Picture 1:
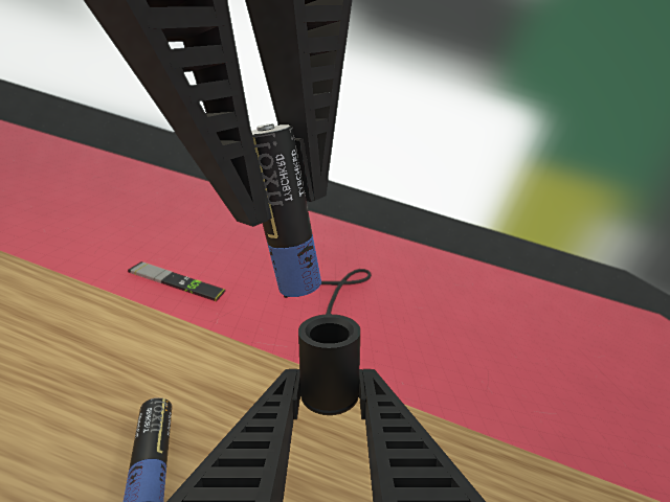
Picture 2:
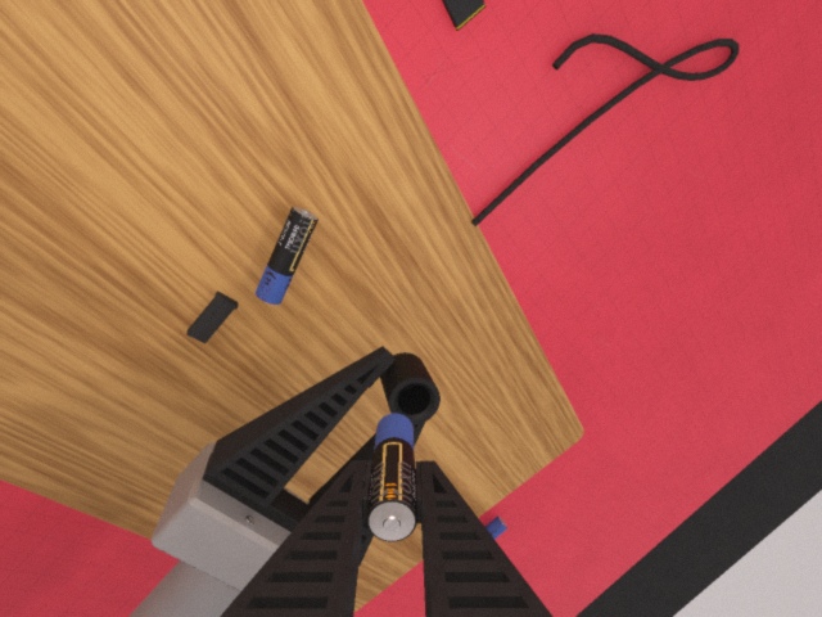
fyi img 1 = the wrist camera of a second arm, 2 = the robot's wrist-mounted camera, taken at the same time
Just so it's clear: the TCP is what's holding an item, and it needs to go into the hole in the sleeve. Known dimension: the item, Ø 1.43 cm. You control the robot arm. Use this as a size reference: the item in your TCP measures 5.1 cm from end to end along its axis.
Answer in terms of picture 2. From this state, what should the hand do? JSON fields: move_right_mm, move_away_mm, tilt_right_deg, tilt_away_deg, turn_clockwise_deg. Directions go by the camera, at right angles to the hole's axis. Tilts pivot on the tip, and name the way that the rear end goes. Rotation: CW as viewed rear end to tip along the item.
{"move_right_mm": 11.6, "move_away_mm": 4.5, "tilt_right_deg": 9, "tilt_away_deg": 5, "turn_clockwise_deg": 0}
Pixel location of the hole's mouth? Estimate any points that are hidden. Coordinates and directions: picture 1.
x=329, y=329
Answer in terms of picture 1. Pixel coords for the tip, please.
x=300, y=285
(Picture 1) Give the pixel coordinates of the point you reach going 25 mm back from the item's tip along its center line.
x=285, y=215
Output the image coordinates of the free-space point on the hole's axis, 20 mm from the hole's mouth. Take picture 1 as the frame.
x=329, y=280
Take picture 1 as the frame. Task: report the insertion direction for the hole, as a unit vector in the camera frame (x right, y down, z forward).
[0.00, 0.94, 0.34]
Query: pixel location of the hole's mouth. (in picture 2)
x=414, y=401
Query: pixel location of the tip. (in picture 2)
x=394, y=429
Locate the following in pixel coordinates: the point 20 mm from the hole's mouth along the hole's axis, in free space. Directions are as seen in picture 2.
x=425, y=425
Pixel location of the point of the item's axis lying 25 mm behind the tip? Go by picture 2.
x=393, y=468
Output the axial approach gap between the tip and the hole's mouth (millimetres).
21.8 mm
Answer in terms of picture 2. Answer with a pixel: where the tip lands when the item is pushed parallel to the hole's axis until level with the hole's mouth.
x=386, y=402
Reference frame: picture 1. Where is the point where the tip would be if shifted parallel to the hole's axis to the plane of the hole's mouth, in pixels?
x=302, y=342
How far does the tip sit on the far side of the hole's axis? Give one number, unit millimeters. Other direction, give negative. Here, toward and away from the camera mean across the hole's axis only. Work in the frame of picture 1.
-7.6
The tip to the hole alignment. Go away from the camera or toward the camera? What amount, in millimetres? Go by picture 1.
away, 7.6 mm
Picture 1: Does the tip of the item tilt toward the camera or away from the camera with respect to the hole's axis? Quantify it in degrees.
away, 6°
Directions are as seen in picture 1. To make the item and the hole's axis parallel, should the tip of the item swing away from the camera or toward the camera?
toward
